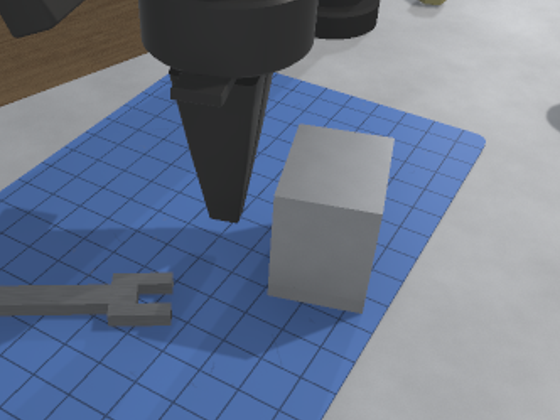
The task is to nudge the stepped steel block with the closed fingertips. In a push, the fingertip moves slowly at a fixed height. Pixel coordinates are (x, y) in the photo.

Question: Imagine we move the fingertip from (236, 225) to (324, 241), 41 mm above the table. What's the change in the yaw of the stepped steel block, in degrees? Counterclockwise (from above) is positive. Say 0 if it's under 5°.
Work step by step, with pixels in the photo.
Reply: In the photo, it goes mostly right.
The center of mass is at (332, 211). Projected to the push's height, it's at (335, 193).
The push's line passes below the center of mass.
Pushing right, below the center of mass, turns it counterclockwise.
Answer: 26
